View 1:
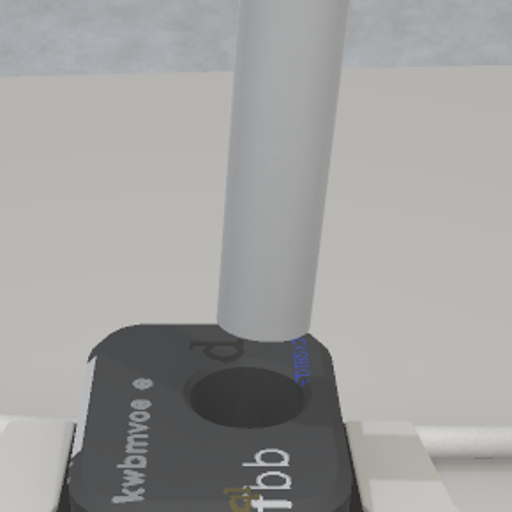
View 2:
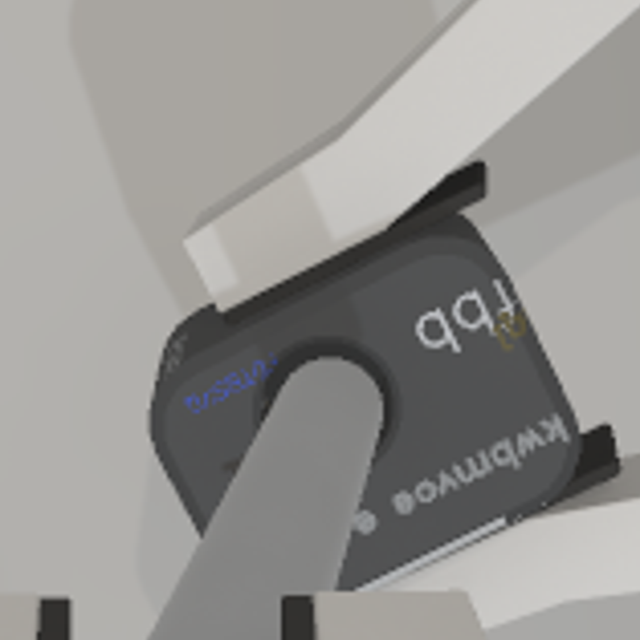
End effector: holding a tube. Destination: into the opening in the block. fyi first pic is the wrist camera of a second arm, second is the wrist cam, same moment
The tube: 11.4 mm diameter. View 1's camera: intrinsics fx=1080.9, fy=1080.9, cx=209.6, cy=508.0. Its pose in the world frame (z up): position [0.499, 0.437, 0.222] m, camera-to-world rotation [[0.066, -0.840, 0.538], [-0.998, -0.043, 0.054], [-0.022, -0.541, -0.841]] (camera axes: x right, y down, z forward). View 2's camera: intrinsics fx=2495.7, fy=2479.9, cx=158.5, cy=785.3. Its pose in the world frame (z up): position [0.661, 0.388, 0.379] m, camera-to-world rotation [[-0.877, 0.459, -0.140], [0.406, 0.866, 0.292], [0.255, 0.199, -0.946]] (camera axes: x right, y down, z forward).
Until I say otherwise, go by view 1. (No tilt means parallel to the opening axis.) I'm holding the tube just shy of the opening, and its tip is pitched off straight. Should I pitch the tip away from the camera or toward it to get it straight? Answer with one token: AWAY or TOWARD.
AWAY
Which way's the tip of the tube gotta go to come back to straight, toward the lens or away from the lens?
Away
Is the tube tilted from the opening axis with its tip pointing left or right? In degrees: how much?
Left, 3.3°
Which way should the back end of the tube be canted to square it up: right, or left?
It should be canted left.
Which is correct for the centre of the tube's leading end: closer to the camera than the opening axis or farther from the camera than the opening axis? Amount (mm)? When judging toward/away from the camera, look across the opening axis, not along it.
Closer, 0.8 mm
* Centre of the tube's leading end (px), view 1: (263, 321)
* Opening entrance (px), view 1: (247, 391)
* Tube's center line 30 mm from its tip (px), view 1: (288, 59)
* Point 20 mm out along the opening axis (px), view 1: (251, 246)
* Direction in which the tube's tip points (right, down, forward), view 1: [-0.06, 0.82, 0.56]
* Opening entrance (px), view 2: (326, 409)
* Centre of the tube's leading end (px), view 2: (329, 411)
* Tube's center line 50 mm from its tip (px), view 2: (290, 508)
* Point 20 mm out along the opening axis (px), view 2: (331, 446)
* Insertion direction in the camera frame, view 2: [0.04, -0.34, 0.94]
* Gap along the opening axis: 10.7 mm
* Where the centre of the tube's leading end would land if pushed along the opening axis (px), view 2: (327, 392)
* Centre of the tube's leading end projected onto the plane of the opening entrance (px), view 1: (260, 395)
